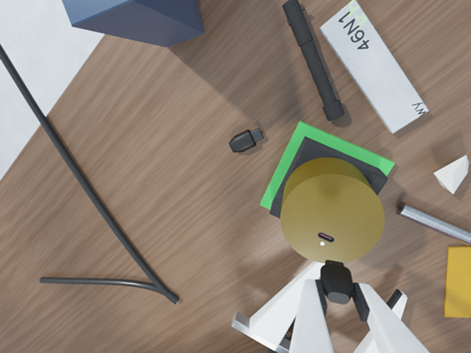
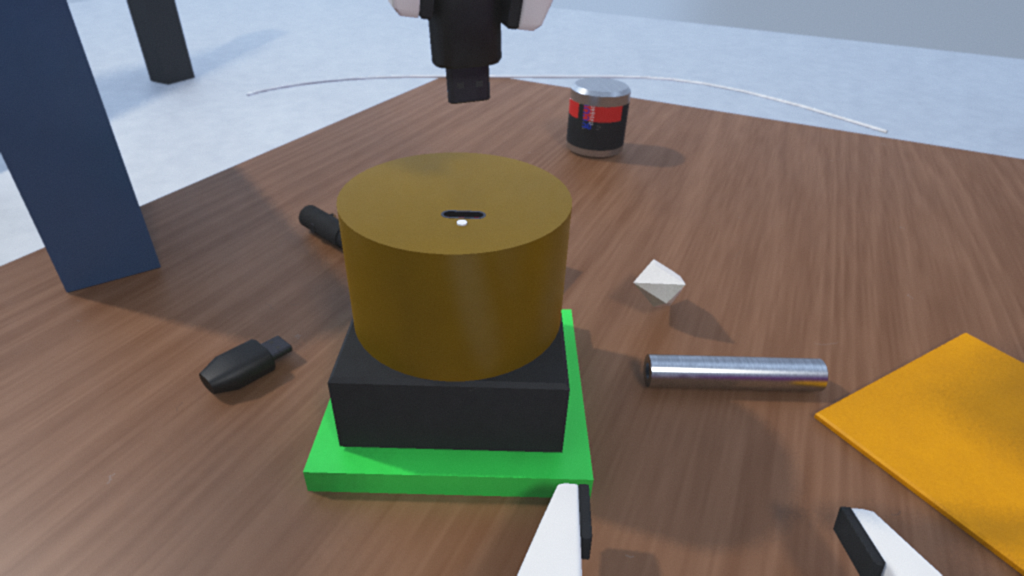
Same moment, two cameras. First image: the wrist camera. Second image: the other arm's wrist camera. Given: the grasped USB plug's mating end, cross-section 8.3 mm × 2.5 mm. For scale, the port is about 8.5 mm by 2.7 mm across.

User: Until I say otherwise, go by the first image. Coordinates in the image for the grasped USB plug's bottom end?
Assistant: (334, 262)

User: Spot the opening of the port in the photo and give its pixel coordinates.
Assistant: (326, 237)

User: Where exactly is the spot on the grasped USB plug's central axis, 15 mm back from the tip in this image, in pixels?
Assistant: (336, 283)

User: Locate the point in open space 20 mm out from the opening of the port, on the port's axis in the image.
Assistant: (329, 258)

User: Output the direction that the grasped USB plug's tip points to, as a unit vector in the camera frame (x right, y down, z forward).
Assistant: [0.24, -0.30, 0.92]

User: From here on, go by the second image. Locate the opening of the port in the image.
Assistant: (463, 214)

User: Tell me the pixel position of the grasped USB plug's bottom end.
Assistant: (469, 100)

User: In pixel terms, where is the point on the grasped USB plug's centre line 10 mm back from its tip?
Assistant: (466, 45)

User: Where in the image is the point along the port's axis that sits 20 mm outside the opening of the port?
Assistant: (462, 121)

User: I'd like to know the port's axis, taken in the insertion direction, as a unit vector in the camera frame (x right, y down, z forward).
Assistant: [-0.03, 0.83, 0.56]

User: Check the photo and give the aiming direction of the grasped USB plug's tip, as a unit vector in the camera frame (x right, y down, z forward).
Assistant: [0.02, 0.83, 0.56]

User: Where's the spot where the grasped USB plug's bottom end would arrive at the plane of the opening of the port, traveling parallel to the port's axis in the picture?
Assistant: (470, 212)

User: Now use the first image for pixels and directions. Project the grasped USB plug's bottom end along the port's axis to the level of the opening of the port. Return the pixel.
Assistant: (329, 236)

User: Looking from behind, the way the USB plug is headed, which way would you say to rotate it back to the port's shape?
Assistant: Clockwise.

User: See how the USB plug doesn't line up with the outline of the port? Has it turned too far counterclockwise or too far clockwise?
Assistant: counterclockwise

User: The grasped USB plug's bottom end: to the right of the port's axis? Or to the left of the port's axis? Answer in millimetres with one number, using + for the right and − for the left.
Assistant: 1.7
